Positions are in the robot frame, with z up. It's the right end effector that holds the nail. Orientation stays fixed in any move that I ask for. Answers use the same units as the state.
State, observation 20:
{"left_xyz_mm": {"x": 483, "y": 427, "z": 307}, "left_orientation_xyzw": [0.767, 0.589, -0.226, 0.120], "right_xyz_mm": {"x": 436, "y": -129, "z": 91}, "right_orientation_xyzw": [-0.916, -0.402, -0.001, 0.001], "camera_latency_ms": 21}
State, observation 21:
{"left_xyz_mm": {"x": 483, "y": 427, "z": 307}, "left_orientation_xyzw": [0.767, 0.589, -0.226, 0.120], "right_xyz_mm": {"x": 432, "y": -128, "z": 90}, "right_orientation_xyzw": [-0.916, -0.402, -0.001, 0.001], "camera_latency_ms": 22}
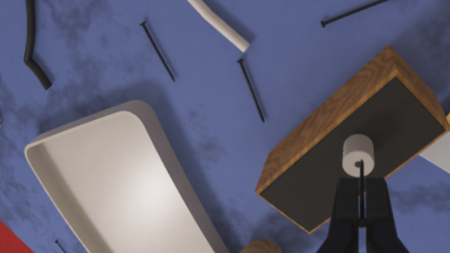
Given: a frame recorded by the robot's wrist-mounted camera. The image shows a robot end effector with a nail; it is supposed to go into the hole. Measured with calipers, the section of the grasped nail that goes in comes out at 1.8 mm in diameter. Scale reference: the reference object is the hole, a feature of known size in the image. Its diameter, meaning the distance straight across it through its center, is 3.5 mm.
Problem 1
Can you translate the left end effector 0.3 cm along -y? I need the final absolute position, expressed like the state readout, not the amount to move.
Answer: {"x": 483, "y": 424, "z": 307}
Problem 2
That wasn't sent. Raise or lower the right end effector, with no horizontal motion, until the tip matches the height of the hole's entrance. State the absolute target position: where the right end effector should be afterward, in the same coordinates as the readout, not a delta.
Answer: {"x": 432, "y": -128, "z": 88}
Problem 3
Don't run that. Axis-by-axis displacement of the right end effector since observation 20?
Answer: {"x": -4, "y": 1, "z": -1}
